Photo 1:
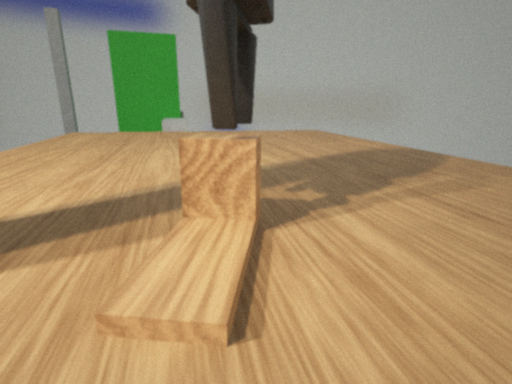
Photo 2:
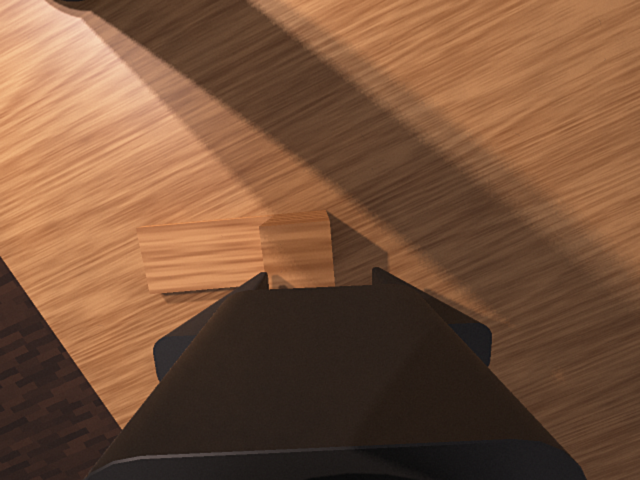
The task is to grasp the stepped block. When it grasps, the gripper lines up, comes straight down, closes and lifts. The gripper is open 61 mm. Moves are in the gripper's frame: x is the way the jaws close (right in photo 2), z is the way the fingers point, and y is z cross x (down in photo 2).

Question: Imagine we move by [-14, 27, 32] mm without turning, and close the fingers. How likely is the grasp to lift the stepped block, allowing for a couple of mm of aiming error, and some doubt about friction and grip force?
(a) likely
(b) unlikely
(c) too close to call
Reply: c

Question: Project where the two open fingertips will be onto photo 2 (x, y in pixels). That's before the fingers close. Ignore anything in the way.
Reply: [259, 306] and [344, 302]
